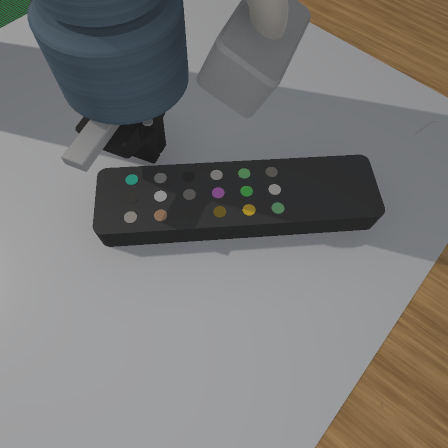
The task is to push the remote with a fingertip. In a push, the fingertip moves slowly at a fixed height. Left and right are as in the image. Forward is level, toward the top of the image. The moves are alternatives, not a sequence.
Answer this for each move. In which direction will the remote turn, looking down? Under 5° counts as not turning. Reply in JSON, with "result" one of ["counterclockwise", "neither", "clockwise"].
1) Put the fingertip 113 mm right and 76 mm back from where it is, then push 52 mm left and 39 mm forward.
{"result": "counterclockwise"}
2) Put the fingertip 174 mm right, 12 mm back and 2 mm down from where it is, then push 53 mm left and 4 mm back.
{"result": "neither"}
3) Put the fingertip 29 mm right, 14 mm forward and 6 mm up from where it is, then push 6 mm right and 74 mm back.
{"result": "counterclockwise"}
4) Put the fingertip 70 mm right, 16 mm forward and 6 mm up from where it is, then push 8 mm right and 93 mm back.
{"result": "clockwise"}
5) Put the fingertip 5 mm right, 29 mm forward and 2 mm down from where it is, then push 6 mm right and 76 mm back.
{"result": "counterclockwise"}
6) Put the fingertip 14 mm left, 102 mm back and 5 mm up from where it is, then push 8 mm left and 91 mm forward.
{"result": "clockwise"}
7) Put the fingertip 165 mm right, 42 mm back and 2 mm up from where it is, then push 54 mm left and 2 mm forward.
{"result": "neither"}
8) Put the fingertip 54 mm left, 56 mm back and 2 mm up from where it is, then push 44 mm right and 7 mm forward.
{"result": "neither"}
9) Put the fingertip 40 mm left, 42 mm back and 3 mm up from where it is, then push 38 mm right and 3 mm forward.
{"result": "neither"}
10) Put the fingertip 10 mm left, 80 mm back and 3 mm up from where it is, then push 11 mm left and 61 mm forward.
{"result": "clockwise"}
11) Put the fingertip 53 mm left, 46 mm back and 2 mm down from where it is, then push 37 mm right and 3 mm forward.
{"result": "neither"}
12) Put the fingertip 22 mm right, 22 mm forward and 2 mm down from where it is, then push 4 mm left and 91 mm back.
{"result": "counterclockwise"}
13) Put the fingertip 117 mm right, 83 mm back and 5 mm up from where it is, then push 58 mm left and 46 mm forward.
{"result": "counterclockwise"}
